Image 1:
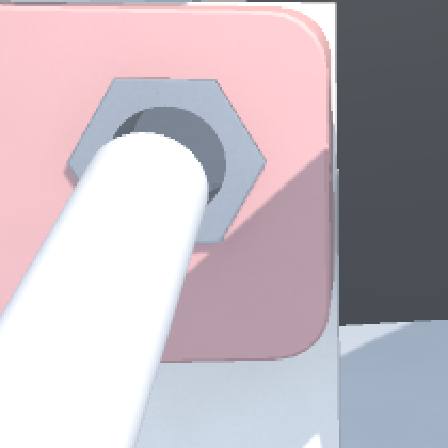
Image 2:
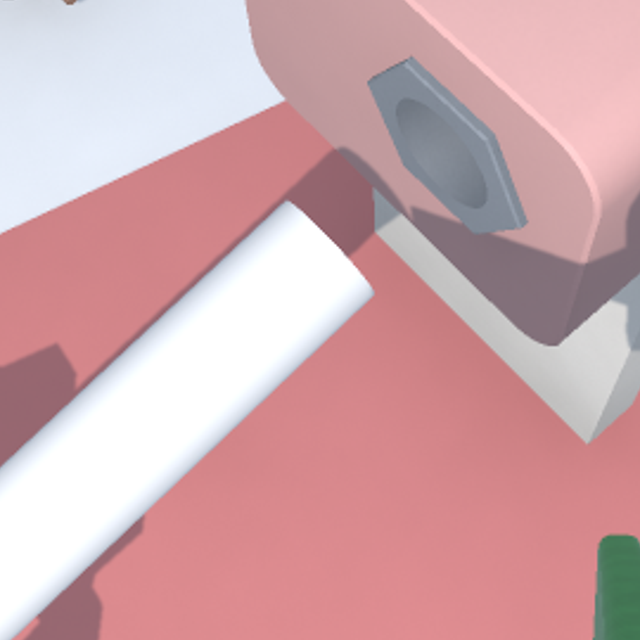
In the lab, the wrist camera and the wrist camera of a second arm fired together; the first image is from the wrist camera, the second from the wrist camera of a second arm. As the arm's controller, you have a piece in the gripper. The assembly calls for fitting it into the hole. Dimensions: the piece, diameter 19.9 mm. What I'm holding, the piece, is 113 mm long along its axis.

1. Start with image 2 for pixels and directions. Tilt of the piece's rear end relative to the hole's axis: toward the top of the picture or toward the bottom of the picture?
Down
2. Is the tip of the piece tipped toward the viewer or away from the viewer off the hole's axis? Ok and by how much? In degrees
10° toward
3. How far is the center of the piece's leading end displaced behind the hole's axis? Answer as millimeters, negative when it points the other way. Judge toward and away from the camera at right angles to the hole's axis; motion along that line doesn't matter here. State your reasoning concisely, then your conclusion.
Image 2: tip at (330, 247), hole at (440, 154)
Image 1: tip at (146, 189), hole at (167, 163)
Let g be the gap along the axis, d the offset away from image 2's camera, and s the offset downward in image 2
s ≈ 0.6 mm
In image 2 it looks 22.2 mm out along the axis: 0.93 g + 0.36 d = 22.2
In image 1 it looks 5.4 mm out along the axis: 0.22 g + 0.89 d - 0.41 s = 5.4
Solving: g = 23.7 mm, d = 0.5 mm
Answer: 0.5
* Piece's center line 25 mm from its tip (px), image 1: (121, 248)
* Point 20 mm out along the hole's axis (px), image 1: (148, 180)
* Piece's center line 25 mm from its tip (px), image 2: (211, 359)
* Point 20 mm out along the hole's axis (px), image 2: (345, 230)
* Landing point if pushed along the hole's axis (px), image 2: (442, 158)
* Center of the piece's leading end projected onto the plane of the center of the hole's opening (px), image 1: (169, 167)
